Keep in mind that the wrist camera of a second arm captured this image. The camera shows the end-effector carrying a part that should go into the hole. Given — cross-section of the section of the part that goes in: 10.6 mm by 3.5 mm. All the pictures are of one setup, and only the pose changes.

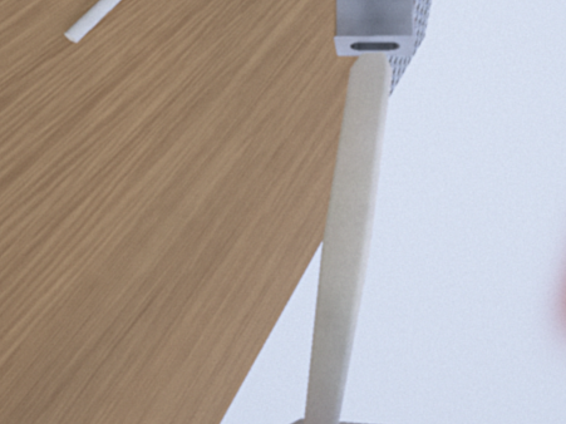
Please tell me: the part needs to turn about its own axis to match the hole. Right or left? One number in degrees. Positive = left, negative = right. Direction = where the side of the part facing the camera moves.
-21
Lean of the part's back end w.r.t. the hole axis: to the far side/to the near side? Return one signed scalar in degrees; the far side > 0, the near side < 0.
-2
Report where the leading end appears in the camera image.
(373, 54)
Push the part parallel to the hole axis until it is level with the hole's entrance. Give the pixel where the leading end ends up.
(373, 42)
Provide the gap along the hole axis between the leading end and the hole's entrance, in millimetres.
3 mm

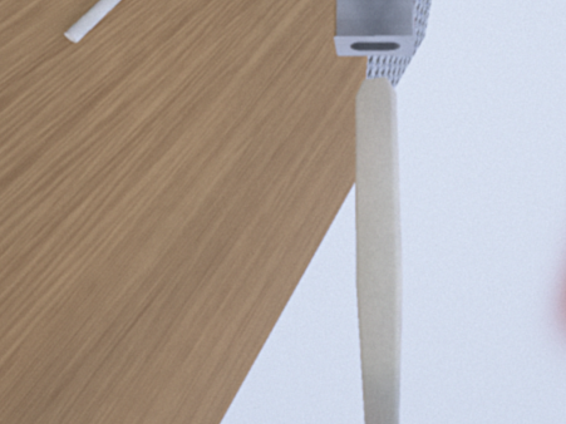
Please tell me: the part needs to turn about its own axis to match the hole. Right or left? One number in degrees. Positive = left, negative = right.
-22
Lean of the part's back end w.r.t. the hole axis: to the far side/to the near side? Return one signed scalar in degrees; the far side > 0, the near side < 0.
2
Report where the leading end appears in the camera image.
(375, 79)
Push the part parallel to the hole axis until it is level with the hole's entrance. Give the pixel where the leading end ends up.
(375, 46)
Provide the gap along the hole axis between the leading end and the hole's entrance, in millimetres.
9 mm

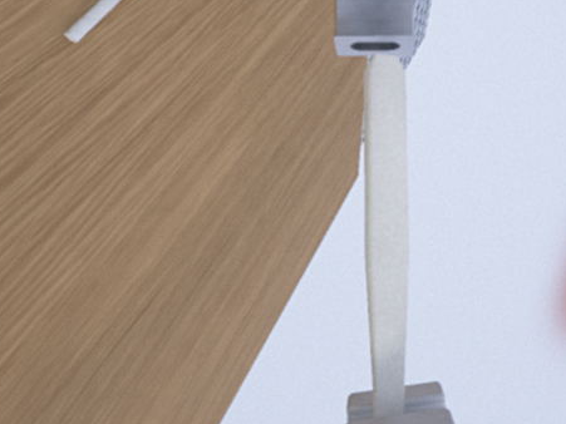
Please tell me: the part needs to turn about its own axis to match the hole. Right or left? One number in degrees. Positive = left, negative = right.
21
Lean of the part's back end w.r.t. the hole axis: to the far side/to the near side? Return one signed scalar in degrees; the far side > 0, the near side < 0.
8
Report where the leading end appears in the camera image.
(385, 55)
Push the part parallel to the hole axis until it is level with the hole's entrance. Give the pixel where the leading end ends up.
(384, 43)
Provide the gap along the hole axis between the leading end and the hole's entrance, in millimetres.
3 mm

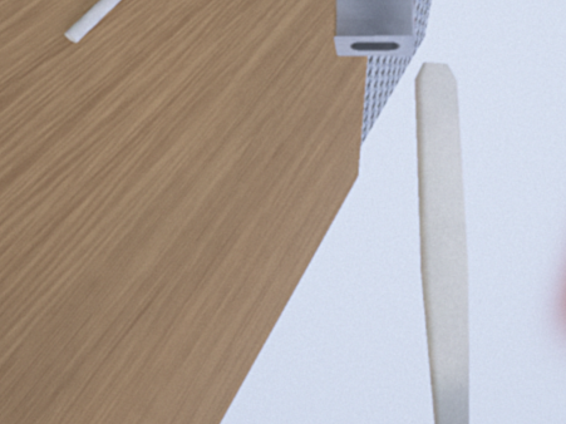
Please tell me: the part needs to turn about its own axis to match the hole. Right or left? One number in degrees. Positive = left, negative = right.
19
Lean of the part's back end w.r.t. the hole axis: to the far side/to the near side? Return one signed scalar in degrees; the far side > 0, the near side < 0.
3
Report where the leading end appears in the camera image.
(435, 64)
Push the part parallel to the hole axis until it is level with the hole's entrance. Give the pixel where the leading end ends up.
(433, 36)
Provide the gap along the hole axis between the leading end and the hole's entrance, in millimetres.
7 mm

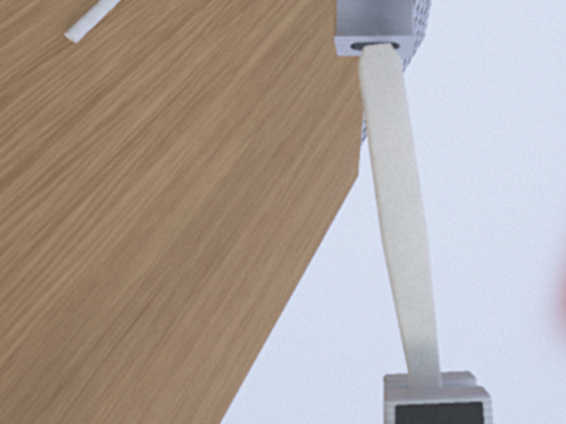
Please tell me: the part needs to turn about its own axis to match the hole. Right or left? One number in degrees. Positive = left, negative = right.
0
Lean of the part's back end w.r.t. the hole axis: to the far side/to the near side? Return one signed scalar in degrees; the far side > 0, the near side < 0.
11
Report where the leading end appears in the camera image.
(376, 45)
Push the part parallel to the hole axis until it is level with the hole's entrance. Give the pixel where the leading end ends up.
(376, 39)
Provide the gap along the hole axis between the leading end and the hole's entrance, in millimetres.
2 mm

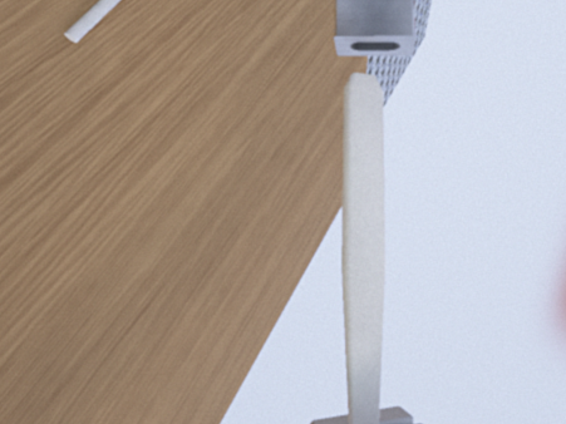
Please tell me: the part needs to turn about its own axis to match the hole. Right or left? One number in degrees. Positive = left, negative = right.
27
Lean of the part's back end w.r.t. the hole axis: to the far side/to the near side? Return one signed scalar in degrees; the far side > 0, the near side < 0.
3
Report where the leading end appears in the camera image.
(363, 75)
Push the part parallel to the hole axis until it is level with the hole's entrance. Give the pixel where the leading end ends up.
(363, 53)
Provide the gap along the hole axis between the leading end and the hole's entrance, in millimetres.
6 mm

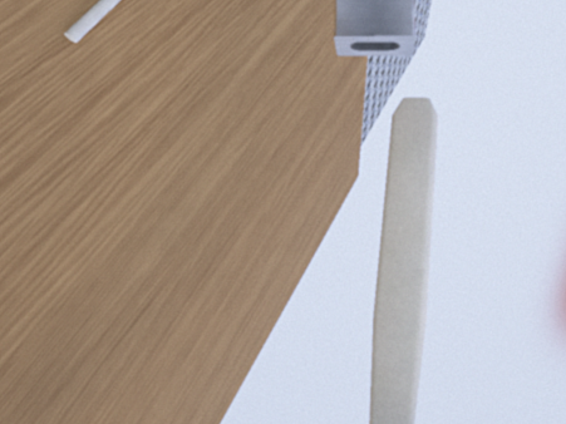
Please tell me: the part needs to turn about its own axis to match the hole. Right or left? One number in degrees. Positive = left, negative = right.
-18
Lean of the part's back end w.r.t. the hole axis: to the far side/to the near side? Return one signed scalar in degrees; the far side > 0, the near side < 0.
0
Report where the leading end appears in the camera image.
(416, 98)
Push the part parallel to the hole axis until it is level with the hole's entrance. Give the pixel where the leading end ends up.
(413, 35)
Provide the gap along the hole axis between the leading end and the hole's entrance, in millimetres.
16 mm

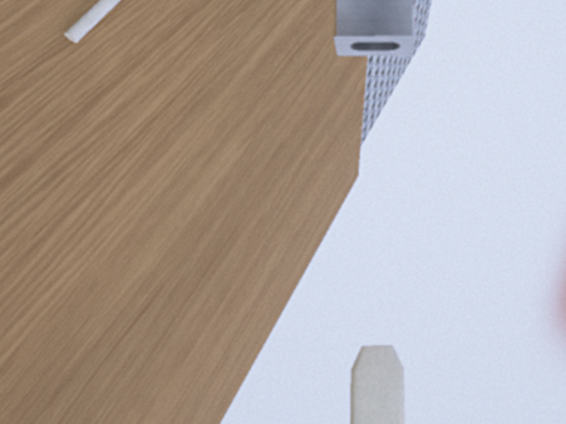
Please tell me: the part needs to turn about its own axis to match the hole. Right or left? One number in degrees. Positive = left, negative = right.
0
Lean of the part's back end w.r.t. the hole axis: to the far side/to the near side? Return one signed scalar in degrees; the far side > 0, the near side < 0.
0
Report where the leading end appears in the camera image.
(377, 345)
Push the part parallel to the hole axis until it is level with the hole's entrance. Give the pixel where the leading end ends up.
(375, 46)
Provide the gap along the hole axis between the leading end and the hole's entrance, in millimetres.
65 mm
